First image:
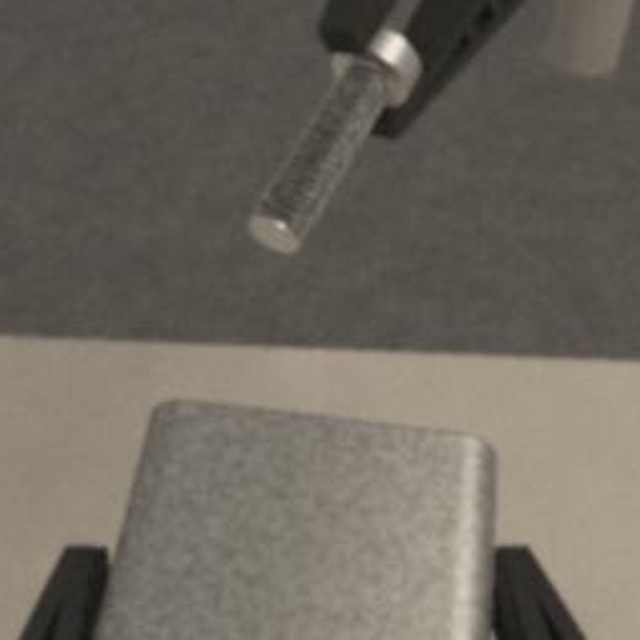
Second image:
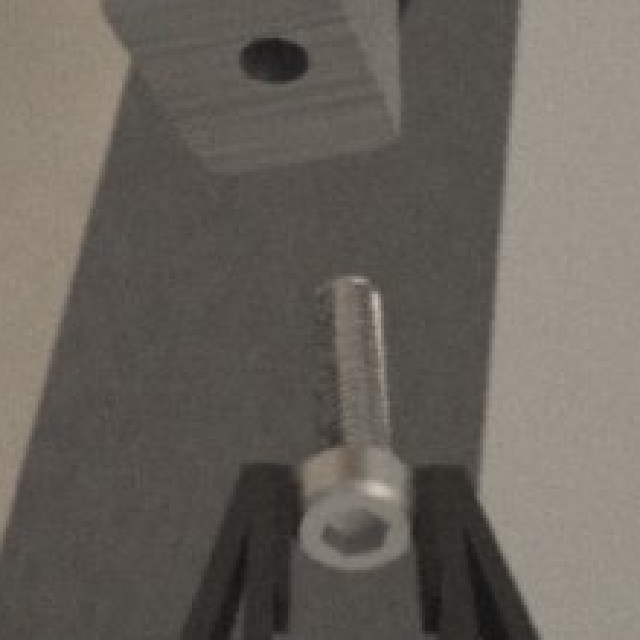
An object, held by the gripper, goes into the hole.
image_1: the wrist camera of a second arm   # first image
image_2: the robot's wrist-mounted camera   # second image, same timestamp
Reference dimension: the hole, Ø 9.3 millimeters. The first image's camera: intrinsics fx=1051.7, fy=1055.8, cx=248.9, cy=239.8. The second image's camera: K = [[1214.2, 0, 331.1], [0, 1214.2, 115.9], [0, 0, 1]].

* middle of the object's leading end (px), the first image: (271, 235)
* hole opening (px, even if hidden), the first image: (340, 464)
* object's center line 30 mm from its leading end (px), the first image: (369, 79)
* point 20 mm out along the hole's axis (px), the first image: (358, 328)
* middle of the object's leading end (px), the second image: (346, 301)
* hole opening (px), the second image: (274, 61)
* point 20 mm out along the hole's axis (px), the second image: (267, 186)
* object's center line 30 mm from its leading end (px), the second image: (353, 489)
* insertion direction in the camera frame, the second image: [0.01, -0.78, 0.62]
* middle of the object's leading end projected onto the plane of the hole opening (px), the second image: (347, 113)
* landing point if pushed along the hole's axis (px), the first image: (232, 427)

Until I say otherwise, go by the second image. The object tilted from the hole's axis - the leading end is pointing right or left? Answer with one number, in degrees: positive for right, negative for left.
-1

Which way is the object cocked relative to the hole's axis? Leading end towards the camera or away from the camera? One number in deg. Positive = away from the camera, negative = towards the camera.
22

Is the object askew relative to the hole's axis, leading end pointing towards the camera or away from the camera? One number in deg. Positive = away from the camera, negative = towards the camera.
22

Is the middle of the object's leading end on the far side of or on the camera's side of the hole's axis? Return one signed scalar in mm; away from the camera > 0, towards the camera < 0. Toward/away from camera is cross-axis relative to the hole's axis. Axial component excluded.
10.4

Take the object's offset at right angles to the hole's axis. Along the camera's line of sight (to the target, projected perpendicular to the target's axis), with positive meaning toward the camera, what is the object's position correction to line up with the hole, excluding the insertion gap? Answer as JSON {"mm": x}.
{"mm": 10.4}

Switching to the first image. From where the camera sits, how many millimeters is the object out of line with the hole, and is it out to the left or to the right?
13.7 mm, to the left

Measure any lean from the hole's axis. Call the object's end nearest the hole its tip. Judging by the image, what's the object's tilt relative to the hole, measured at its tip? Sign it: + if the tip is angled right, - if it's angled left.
-19°

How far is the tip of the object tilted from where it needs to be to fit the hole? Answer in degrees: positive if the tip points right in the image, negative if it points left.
-19°
